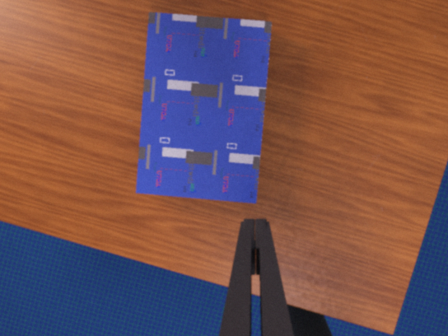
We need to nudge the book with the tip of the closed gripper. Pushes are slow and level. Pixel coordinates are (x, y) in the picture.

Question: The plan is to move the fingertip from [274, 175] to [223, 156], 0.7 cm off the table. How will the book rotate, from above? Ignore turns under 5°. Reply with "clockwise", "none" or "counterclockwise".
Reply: clockwise
